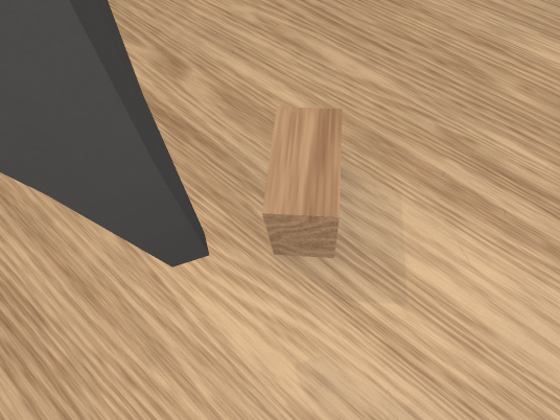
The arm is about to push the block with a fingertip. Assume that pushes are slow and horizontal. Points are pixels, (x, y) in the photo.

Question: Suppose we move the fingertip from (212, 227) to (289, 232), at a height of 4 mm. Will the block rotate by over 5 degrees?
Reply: Yes
